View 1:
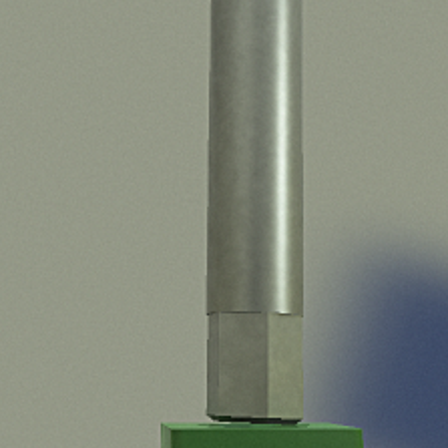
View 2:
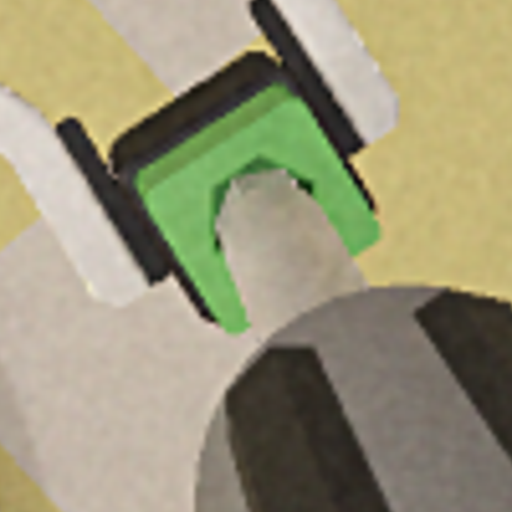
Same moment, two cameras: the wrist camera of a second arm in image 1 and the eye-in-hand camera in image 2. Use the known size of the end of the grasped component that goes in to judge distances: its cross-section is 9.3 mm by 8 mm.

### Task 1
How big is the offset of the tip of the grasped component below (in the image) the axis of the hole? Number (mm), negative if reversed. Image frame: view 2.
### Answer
-0.1
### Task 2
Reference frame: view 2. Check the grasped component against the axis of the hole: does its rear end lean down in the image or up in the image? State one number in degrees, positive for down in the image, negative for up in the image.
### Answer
1
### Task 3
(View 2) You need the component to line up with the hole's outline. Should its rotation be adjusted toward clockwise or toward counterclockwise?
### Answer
It should be adjusted toward counterclockwise.
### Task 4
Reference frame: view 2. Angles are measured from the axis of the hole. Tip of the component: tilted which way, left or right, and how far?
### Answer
2° to the right
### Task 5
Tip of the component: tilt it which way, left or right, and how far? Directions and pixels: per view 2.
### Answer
2° to the left
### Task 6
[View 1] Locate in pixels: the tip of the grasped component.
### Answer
(253, 422)
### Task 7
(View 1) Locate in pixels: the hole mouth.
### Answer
(254, 425)
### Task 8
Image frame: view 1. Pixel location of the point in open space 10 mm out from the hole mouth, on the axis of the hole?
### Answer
(251, 318)
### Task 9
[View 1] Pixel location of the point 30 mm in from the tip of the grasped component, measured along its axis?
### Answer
(255, 114)
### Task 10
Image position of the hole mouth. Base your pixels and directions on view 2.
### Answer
(264, 216)
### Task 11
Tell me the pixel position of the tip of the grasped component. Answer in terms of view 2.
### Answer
(265, 216)
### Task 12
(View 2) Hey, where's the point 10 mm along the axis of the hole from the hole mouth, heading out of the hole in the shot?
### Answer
(278, 235)
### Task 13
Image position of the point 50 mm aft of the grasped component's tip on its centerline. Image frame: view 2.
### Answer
(330, 347)
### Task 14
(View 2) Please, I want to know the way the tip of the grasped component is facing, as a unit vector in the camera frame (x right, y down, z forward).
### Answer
[-0.11, 0.02, 0.99]
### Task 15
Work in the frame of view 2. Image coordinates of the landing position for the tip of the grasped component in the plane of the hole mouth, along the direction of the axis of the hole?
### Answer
(264, 215)
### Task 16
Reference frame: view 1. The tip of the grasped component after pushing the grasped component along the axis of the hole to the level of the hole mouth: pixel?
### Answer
(253, 425)
